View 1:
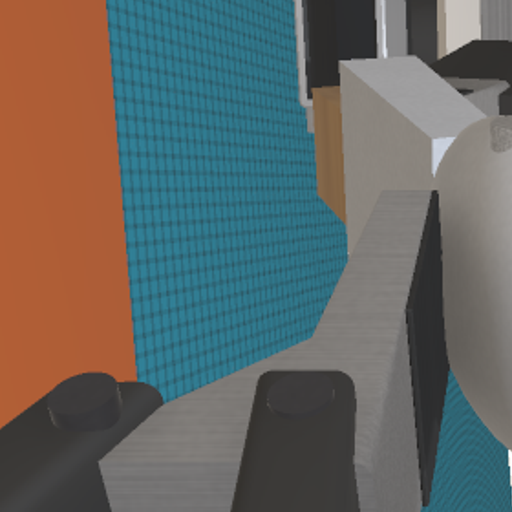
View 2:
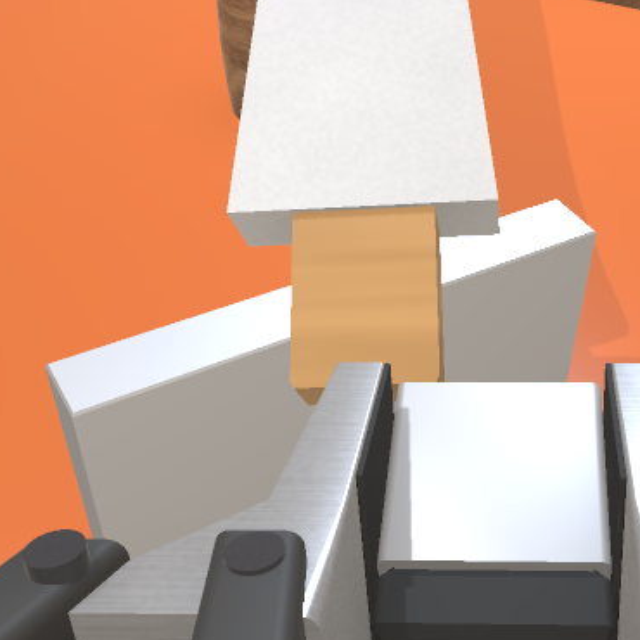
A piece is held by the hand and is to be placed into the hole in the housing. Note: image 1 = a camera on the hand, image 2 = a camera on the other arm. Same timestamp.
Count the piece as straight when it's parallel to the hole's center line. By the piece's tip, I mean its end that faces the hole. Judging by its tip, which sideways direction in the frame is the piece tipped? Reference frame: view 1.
Left
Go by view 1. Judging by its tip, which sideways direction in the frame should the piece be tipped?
Right
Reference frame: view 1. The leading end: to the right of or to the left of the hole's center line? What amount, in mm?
0 mm
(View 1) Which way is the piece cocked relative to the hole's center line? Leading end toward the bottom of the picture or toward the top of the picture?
Up
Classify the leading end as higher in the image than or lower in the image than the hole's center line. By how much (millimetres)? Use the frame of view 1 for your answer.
15 mm lower
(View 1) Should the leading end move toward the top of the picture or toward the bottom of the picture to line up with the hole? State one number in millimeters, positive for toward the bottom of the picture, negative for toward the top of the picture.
-15
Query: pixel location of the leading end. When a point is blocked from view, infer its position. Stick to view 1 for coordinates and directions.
(341, 137)
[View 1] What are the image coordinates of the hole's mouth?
(340, 38)
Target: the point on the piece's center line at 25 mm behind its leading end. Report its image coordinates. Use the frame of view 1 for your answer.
(388, 177)
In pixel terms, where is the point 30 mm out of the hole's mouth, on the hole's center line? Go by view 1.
(293, 59)
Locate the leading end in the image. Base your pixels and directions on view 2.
(370, 394)
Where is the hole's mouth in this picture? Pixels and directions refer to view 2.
(500, 420)
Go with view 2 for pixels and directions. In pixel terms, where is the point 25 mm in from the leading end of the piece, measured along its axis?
(368, 199)
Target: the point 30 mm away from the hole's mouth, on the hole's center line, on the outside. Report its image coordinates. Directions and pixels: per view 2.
(505, 246)
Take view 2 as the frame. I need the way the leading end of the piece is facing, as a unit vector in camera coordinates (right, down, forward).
[0.04, 0.96, -0.28]
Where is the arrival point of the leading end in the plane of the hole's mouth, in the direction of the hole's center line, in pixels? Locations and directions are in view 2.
(366, 418)
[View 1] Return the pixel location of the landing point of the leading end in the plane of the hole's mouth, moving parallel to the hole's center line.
(346, 133)
